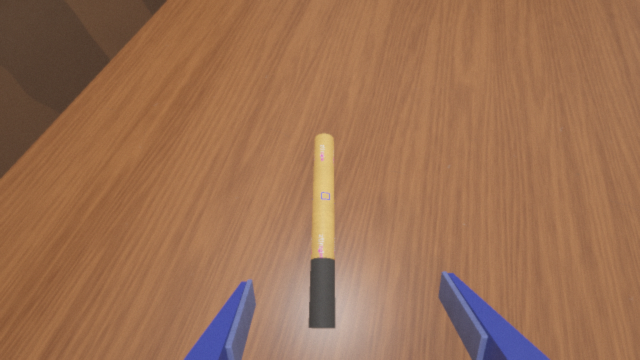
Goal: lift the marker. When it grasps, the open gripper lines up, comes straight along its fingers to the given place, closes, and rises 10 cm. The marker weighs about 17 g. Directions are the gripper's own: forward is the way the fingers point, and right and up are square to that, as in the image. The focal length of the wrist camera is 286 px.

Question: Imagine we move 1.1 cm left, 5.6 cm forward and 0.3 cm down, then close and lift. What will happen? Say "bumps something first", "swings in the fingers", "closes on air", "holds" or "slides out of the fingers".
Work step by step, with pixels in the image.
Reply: Open fingertips: (256, 236) and (390, 230)
Their height above the table: 1.3 cm
Way in: clear.
The fingers overlap it by 1.3 cm from their tips.
Width at the pads: 1.5 cm
Once gripped, the pads press on it head-on.
Weight: about 17 g
Center of mass: (323, 218)
The pads can hold that.
Answer: holds

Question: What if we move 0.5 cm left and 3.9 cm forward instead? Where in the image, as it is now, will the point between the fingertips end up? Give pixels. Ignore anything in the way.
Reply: (332, 243)

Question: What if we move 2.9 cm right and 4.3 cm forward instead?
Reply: (385, 238)

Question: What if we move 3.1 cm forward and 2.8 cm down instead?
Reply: (342, 288)

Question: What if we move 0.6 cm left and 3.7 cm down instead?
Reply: (335, 344)
